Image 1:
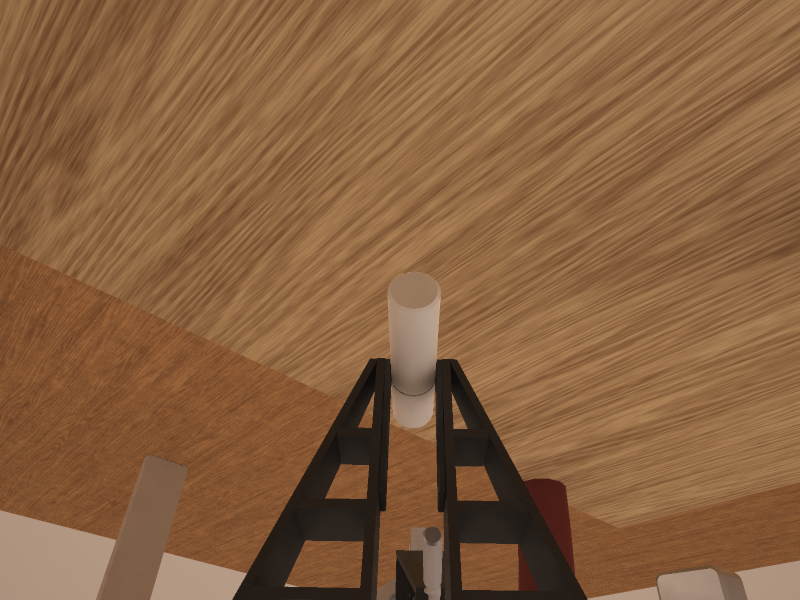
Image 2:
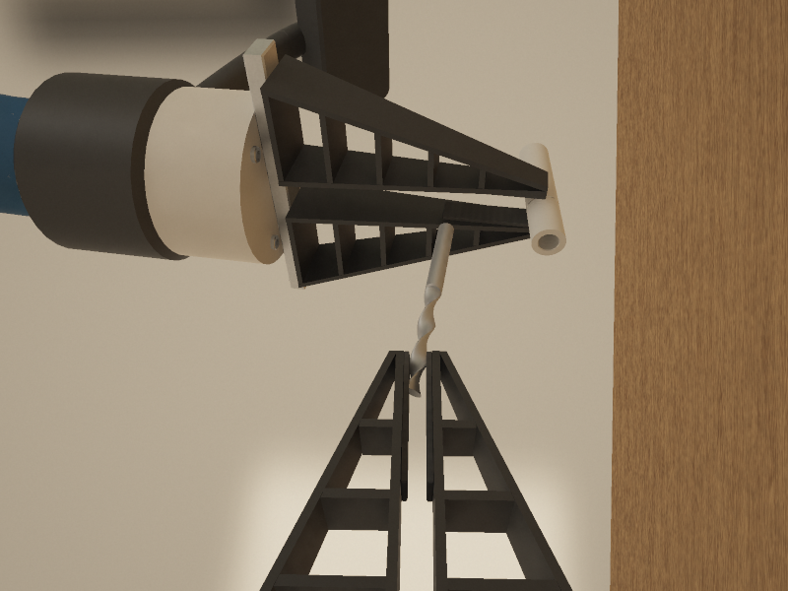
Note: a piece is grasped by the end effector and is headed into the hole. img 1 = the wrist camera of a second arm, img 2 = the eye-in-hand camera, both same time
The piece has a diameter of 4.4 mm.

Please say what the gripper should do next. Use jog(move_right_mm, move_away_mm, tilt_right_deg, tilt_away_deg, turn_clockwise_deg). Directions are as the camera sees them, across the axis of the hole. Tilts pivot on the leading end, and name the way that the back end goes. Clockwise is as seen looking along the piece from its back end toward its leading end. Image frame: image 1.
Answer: jog(-5.8, 29.4, -2, 7, 0)
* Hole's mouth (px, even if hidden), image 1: (412, 409)
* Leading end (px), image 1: (432, 534)
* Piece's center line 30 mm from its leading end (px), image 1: (432, 586)
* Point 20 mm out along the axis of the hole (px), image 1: (412, 444)
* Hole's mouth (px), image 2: (548, 242)
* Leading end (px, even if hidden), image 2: (446, 228)
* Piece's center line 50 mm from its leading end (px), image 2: (418, 362)
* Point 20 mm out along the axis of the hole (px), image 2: (557, 291)
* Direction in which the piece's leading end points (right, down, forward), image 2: [0.18, -0.67, 0.72]
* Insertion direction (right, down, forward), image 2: [0.07, -0.70, 0.71]
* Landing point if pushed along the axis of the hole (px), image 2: (446, 227)
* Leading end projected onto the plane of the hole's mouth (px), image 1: (432, 534)

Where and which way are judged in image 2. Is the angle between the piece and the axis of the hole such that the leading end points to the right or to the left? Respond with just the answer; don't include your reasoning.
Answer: Right

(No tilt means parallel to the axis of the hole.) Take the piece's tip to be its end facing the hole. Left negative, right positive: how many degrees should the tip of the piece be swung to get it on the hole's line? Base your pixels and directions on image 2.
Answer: -6°
